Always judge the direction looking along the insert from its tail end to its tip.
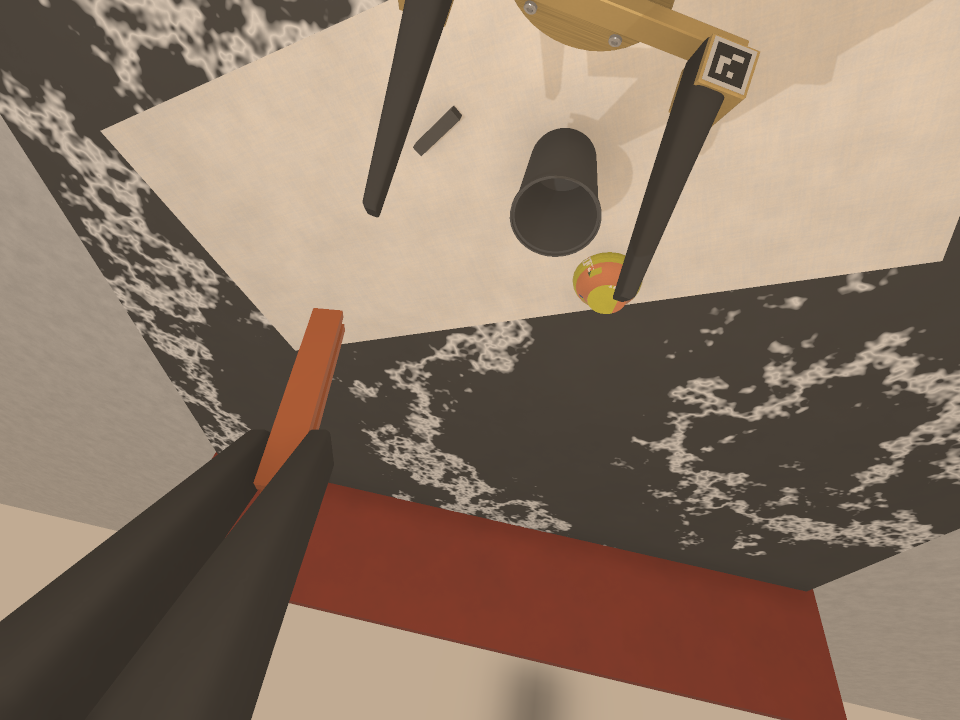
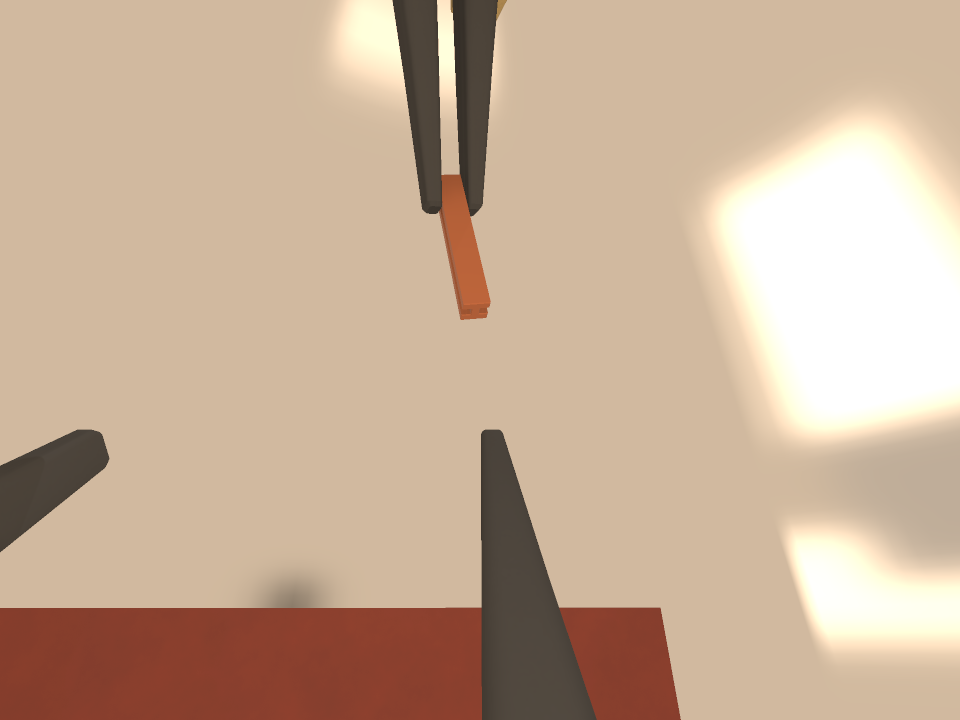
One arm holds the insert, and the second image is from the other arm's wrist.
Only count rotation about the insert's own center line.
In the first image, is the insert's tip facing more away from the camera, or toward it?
away
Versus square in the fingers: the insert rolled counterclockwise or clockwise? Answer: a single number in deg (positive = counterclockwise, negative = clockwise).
-7
